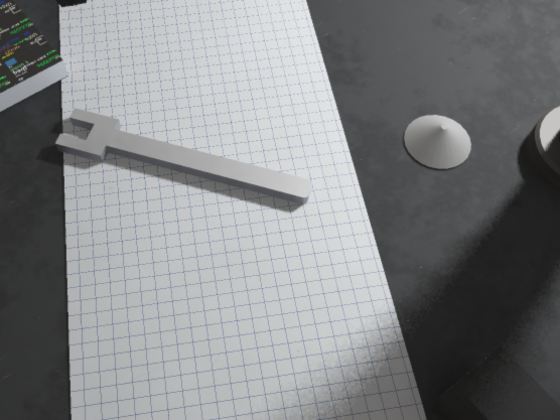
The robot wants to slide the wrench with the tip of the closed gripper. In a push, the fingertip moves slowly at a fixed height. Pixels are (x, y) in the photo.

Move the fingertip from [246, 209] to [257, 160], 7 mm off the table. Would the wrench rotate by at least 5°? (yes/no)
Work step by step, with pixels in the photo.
In the photo, it goes mostly up.
The center of mass is at [173, 157].
The push's line passes right of the center of mass.
Pushing up, right of the center of mass, turns it counterclockwise.
Answer: yes
